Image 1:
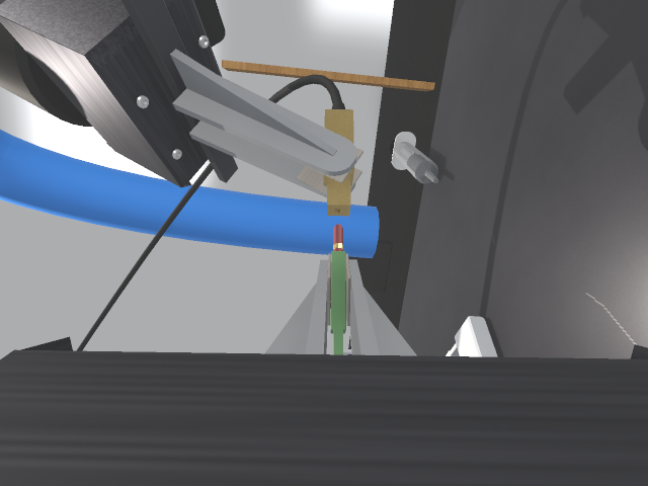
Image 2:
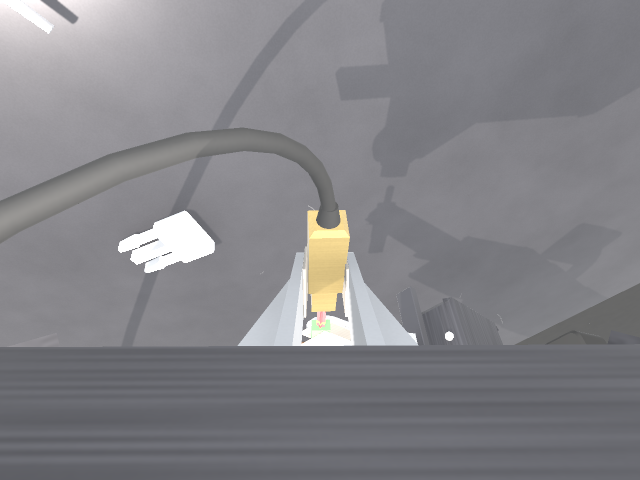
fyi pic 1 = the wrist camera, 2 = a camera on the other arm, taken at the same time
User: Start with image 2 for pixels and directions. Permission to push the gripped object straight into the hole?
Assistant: Yes. It's lined up and straight, so slide it straight in.
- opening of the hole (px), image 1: (338, 210)
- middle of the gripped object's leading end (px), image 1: (338, 225)
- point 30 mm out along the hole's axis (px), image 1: (338, 284)
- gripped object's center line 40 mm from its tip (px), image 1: (338, 329)
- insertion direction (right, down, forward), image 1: [0.02, -0.92, 0.38]
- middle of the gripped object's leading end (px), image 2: (322, 310)
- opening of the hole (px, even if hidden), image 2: (322, 301)
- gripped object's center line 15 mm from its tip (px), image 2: (320, 327)
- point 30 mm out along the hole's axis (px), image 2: (320, 337)
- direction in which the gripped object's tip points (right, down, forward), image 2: [0.04, -0.67, -0.74]
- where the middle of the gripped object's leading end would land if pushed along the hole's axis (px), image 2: (322, 301)
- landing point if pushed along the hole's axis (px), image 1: (338, 210)
